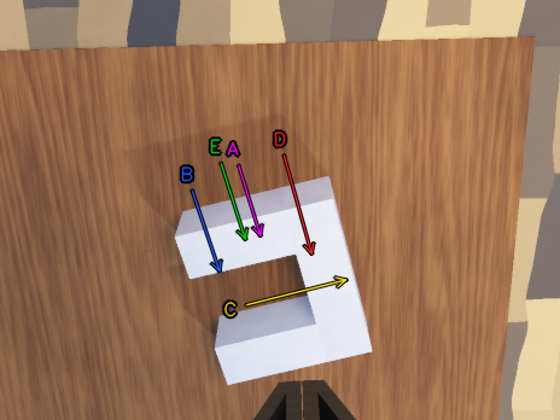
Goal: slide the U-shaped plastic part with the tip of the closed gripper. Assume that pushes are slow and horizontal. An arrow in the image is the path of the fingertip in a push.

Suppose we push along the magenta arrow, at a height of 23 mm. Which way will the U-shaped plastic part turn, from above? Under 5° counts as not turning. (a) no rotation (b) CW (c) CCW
a
